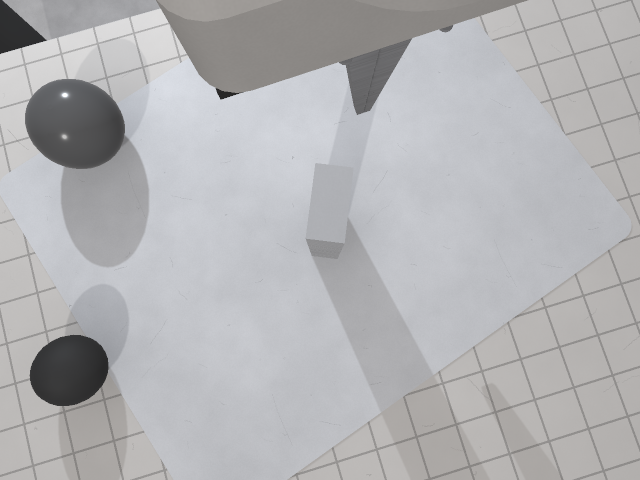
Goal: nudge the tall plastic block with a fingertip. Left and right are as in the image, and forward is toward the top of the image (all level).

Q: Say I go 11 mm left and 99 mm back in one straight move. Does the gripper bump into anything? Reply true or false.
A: true
